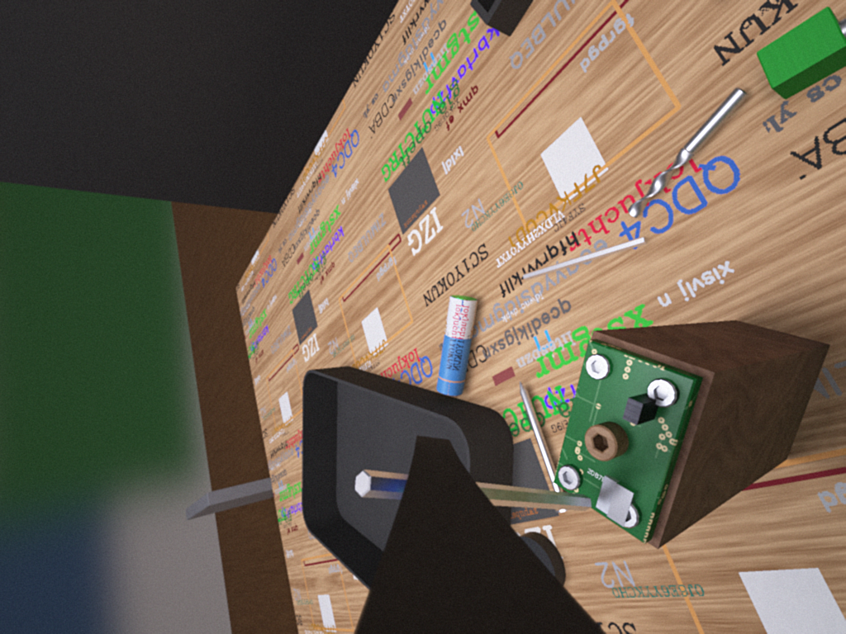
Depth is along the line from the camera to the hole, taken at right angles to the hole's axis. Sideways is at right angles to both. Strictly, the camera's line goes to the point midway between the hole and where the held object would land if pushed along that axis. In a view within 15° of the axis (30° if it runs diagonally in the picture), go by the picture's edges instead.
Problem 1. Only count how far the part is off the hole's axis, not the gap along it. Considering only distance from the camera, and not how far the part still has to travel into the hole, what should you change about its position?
Move it closer to the camera
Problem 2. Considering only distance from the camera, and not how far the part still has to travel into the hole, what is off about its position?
It is too far from the camera
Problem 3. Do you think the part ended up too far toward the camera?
No
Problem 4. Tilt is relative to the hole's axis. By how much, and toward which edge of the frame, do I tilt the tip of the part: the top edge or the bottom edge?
13° toward the top edge
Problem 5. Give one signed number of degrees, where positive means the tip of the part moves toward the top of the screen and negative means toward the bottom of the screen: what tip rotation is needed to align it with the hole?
13
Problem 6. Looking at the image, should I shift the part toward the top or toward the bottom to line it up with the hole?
Shift it toward the top of the image.
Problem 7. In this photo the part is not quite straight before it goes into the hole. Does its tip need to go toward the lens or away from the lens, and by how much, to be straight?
Toward the lens, 15°
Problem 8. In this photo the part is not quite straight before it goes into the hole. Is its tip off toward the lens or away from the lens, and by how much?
Away from the lens, 15°
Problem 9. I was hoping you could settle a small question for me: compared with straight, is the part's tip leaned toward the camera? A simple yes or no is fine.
No
